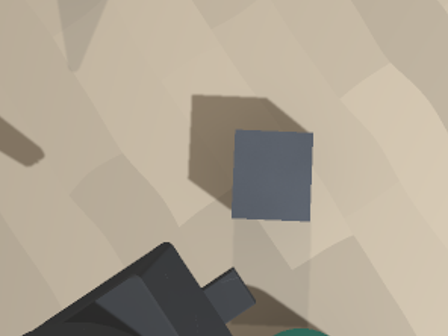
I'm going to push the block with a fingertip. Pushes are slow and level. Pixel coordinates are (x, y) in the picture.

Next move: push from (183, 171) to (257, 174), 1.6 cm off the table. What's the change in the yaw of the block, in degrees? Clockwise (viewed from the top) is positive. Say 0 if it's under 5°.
0
